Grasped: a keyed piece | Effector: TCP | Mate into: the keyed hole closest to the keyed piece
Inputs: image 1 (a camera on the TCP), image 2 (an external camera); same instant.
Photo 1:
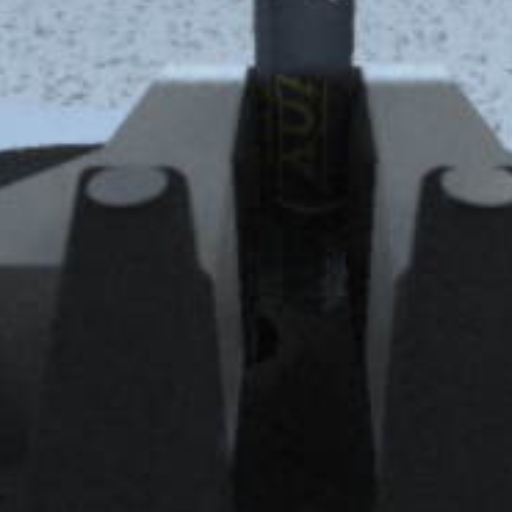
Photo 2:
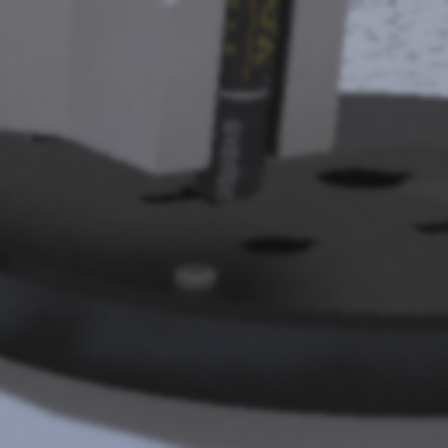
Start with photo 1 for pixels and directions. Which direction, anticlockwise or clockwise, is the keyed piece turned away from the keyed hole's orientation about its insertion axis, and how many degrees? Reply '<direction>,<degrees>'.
anticlockwise,8

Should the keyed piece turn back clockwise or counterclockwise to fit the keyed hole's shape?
clockwise

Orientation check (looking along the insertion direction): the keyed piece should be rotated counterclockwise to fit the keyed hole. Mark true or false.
False

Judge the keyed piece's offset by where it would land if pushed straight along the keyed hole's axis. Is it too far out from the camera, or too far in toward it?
Too far in toward the camera, 0.8 mm.

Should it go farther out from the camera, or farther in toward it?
Farther out from the camera, 0.8 mm.

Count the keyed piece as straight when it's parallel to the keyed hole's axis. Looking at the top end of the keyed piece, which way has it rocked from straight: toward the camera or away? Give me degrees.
Away from the camera, 4°

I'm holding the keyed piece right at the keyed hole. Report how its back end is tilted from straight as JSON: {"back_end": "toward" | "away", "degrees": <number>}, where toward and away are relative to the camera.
{"back_end": "away", "degrees": 4}

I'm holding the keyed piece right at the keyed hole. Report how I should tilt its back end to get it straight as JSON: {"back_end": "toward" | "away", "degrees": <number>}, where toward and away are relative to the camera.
{"back_end": "toward", "degrees": 4}

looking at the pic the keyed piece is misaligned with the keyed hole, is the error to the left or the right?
to the right
